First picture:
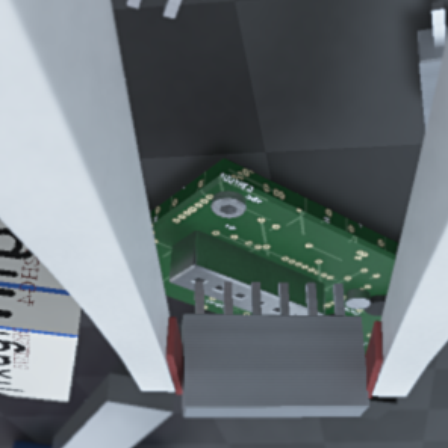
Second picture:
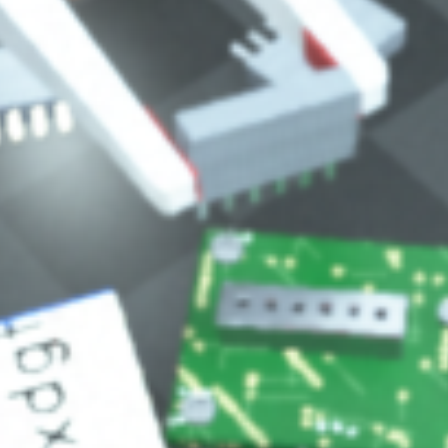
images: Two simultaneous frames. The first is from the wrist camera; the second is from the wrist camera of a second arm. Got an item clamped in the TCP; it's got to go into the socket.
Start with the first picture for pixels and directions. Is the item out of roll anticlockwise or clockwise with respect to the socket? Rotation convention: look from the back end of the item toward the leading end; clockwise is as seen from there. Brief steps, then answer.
Across its leading end, its midline runs from (194, 282) to (341, 285)
Matched to the socket, that would run from (209, 266) to (323, 299)
So it's rolled about 31° anticlockwise
=> anticlockwise
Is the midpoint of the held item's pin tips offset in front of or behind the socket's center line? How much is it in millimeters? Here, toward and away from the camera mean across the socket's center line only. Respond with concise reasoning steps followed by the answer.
The first picture: leading end at (269, 284), socket at (249, 300)
The second picture: leading end at (265, 194), socket at (312, 308)
Let g be the gap along the axis, d the offset away from the first picture's camera, and s the offset to the right in the first picture
s ≈ 3.7 mm
In the first picture it looks -3.1 mm out along the axis: 0.9 g + 0.44 d = -3.1
In the second picture it looks 21.1 mm out along the axis: 0.57 g - 0.71 d + 0.41 s = 21.1
Solving: g = 7.2 mm, d = -21.8 mm
=> in front, 21.8 mm
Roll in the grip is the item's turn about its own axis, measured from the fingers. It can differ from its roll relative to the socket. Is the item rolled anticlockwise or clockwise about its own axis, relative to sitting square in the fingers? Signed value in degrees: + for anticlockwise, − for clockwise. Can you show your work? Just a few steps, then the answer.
Across its leading end, its midline runs from (194, 282) to (341, 285)
Square in the fingers, that would run from (194, 287) to (343, 280)
So it's rolled about 9° clockwise
=> -9
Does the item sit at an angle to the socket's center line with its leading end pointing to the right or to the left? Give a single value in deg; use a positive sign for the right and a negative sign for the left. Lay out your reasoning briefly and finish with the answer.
Leading end at (269, 284)
20 mm back along its center line: (274, 389)
If it were straight, that would be at (266, 387)
The difference has a component of 8.2 px to the right
At about 5.8 px/mm, that's 8.2 / 5.8 = 1.4 mm
Its back end leans asin(1.4 / 20) = 4° that way, so its leading end points to the left
=> -4
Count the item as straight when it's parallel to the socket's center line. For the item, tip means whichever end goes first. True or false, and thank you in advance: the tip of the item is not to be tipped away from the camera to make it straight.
False
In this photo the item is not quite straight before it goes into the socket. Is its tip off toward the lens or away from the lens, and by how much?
Toward the lens, 3°
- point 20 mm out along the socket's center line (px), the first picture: (246, 390)
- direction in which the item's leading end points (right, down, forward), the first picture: [-0.05, -0.94, 0.34]
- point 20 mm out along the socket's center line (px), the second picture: (309, 239)
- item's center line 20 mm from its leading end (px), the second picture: (269, 118)
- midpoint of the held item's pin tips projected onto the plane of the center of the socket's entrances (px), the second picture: (268, 219)
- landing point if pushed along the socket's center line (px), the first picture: (270, 249)
